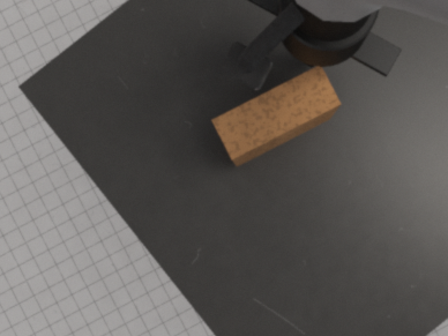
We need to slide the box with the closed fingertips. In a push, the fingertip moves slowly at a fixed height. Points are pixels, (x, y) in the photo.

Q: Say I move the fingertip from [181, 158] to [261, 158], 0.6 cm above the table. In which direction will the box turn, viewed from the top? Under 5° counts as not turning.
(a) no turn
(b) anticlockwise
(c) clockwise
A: b

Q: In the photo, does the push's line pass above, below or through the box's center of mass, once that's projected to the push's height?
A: Below it

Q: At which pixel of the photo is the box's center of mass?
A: [275, 119]
